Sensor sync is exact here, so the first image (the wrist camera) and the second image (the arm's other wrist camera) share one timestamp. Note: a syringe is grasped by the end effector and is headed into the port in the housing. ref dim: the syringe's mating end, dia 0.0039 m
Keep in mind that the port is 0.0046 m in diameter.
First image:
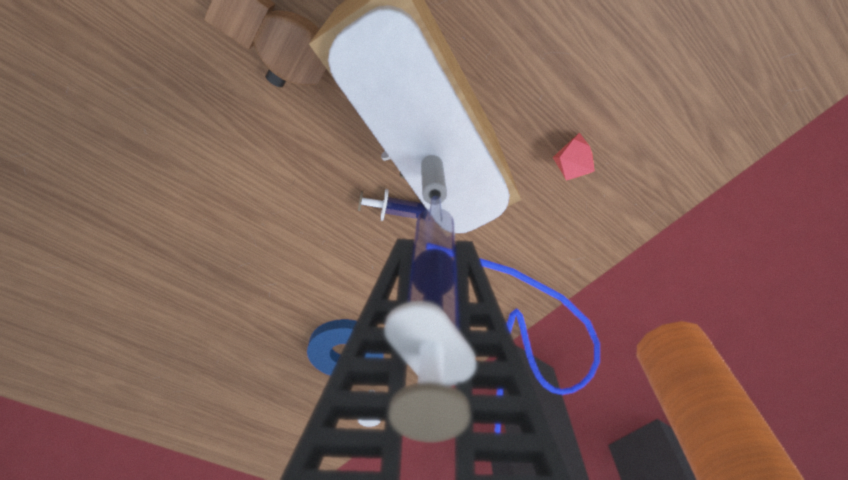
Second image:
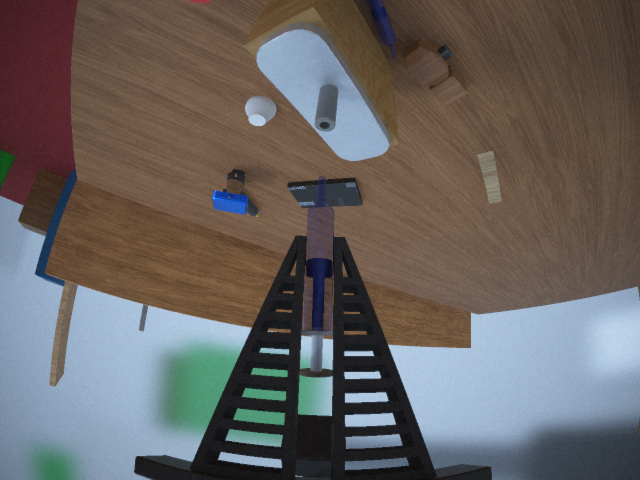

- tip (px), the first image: x=435, y=200
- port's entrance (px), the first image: x=434, y=194
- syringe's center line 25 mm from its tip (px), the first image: x=434, y=242
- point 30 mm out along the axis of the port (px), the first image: x=439, y=244
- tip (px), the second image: x=322, y=177
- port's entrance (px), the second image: x=324, y=125
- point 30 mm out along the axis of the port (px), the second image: x=317, y=183
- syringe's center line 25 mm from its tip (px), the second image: x=320, y=234
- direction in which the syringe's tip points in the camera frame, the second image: [0.03, -0.96, 0.28]
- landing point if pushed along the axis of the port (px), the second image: x=326, y=140
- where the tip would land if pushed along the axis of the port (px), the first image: x=432, y=169
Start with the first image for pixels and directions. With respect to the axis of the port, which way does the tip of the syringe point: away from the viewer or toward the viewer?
away
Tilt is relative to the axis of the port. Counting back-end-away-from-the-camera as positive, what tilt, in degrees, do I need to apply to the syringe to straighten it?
5 degrees
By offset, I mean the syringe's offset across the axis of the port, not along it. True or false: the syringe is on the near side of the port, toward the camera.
True
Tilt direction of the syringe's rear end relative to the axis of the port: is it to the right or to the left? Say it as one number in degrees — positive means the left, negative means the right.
3
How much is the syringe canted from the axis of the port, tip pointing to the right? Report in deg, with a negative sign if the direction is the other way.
3
